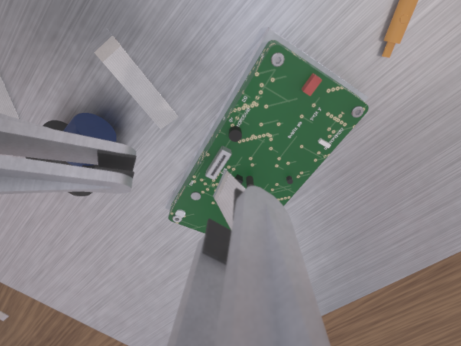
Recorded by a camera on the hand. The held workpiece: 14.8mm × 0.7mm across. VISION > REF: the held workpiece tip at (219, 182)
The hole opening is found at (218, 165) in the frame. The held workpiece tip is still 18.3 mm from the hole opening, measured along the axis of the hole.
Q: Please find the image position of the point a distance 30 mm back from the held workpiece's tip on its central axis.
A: (232, 201)
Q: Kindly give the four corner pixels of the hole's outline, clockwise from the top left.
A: (223, 155), (226, 156), (212, 176), (210, 175)
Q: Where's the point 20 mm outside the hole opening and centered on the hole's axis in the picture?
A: (217, 188)
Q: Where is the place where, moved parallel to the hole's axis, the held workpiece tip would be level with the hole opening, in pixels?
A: (220, 162)
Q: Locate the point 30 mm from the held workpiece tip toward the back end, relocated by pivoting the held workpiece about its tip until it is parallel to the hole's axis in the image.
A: (218, 227)
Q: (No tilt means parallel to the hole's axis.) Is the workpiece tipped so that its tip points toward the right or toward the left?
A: Its tip points toward the left.
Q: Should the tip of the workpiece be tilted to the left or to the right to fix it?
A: The tip should be tilted to the right.
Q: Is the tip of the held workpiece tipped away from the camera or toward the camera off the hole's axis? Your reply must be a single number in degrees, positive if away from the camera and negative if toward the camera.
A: 24
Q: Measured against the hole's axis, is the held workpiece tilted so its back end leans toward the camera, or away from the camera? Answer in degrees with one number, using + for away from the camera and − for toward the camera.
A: -24
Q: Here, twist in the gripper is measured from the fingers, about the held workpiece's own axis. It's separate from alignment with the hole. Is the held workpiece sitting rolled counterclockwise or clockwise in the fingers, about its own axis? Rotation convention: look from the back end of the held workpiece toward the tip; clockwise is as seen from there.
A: counterclockwise
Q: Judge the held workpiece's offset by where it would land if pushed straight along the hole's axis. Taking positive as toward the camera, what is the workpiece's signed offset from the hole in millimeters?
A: +2 mm
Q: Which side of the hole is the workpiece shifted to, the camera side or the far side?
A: The camera side, 2 mm.
